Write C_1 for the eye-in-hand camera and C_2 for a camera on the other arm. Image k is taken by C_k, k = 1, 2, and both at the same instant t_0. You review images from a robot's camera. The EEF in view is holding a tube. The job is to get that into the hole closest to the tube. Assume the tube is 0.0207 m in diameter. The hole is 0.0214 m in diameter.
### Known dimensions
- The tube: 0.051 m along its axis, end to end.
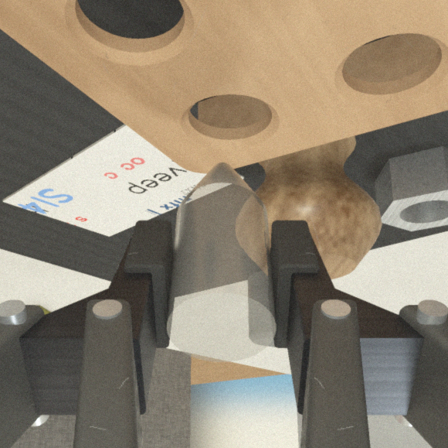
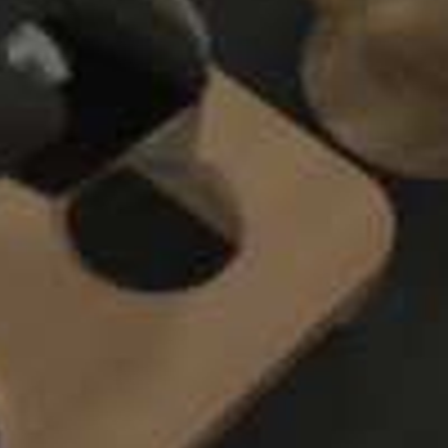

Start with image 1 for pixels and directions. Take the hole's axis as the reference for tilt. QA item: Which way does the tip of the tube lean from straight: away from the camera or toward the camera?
The tip leans 26° away from the camera.

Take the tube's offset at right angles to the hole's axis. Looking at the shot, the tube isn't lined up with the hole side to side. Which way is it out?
Left

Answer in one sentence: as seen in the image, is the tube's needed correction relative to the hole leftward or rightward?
Its needed correction is rightward.

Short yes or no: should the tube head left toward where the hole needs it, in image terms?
No
